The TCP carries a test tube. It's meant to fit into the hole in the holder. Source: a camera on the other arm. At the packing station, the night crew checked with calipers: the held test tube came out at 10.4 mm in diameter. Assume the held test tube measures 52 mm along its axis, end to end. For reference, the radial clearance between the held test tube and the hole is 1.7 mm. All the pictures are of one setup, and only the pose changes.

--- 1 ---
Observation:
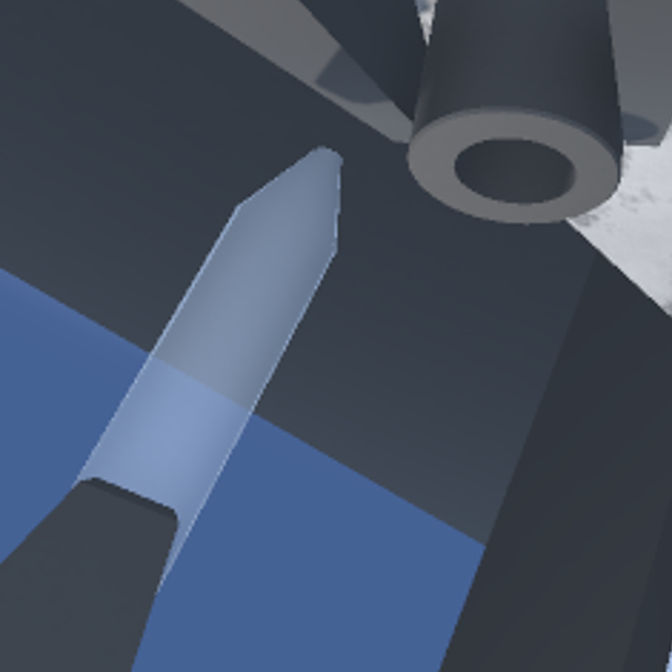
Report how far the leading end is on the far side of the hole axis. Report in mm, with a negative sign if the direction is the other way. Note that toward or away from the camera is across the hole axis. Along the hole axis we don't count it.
-1.9
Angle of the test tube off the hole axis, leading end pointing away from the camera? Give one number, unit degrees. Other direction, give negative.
-10
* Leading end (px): (329, 153)

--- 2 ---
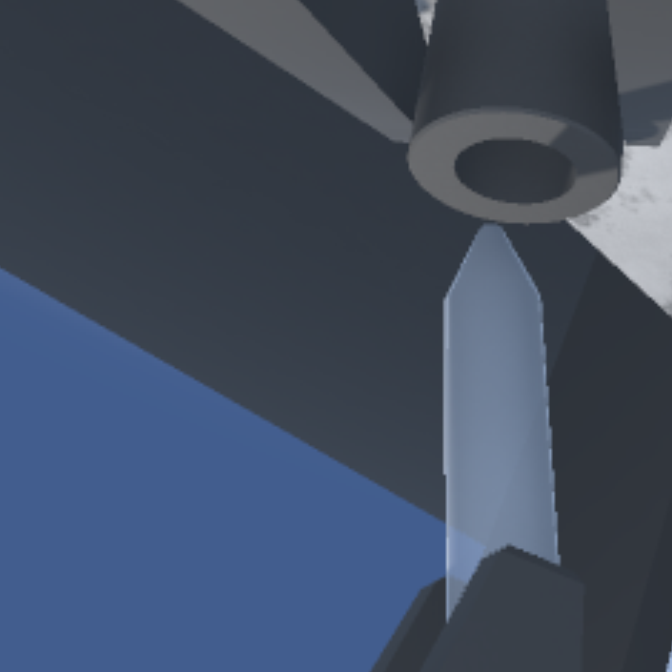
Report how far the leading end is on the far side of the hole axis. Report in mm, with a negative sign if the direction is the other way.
6.0
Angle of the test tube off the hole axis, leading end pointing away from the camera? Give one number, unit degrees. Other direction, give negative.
3
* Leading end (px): (490, 229)
